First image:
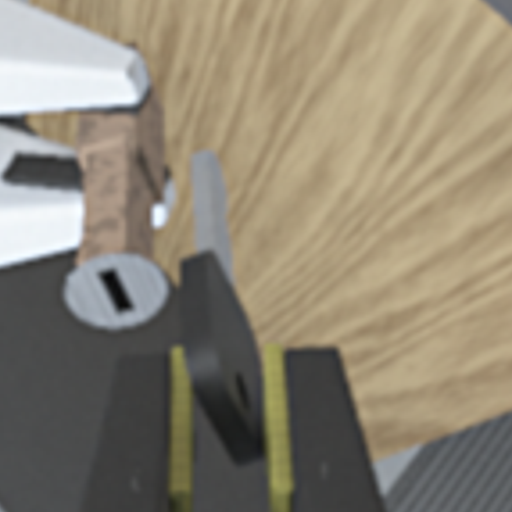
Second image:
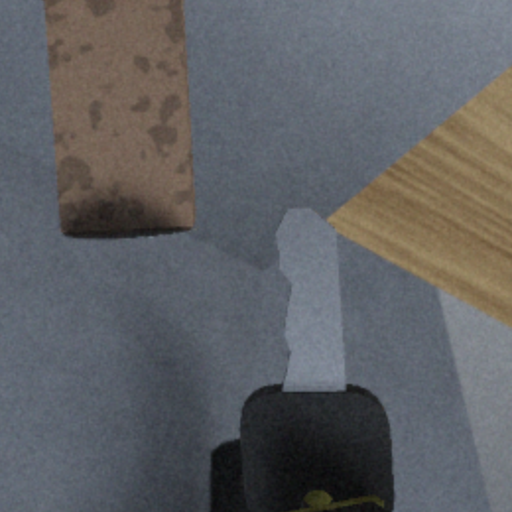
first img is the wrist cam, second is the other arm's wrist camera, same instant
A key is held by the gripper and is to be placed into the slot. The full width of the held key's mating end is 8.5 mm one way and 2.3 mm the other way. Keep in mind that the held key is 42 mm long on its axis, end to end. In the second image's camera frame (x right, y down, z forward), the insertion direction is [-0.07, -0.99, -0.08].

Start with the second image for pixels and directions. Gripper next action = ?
Turn the key 3.4° clockwise, as seen from its back end. Move the key 19 mm left and 20 mm closer to the camera. Then guide it straight in.
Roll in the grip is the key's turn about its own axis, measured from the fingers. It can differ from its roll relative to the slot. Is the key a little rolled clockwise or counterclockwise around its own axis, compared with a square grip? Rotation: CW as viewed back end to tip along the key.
counterclockwise
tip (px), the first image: (209, 161)
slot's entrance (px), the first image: (116, 290)
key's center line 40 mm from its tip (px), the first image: (229, 413)
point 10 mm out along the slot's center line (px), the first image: (114, 347)
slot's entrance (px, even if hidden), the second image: (130, 228)
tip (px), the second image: (298, 206)
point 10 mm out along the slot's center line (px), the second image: (136, 323)
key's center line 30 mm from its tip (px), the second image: (313, 438)
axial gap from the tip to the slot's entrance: 1 mm
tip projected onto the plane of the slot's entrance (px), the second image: (298, 200)
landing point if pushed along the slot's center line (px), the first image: (208, 157)
